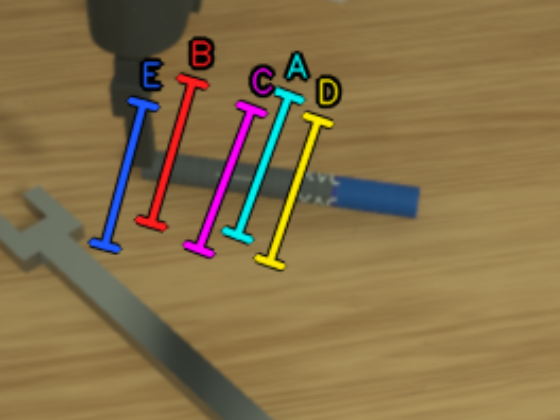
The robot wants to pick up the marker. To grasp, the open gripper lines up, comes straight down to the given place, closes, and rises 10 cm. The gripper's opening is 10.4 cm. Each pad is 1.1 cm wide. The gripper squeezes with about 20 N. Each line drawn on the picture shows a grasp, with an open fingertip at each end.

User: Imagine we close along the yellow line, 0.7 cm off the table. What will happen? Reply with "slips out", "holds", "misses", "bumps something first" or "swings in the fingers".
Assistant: holds
